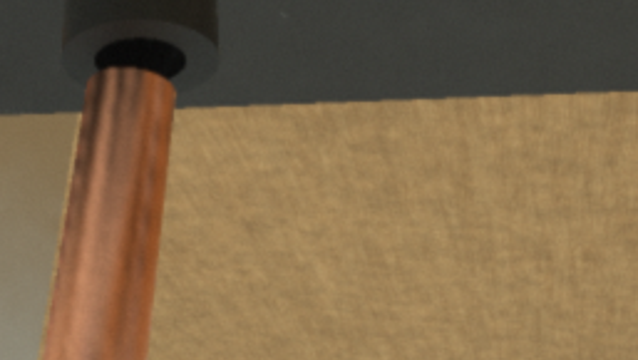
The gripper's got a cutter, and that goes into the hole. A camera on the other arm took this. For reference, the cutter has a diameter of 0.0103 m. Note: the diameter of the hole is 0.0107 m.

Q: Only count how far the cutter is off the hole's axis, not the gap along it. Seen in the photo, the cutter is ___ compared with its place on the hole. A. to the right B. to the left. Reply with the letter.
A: B
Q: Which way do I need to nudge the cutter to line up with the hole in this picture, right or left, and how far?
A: Right, 0.9 mm
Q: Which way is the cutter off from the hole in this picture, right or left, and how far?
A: Left, 0.9 mm
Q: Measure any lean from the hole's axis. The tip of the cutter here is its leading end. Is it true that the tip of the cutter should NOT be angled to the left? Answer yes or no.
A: no
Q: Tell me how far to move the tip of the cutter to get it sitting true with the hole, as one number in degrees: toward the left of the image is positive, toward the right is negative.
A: 6°
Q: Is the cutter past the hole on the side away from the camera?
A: Yes
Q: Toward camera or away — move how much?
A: 1.3 mm toward the camera.
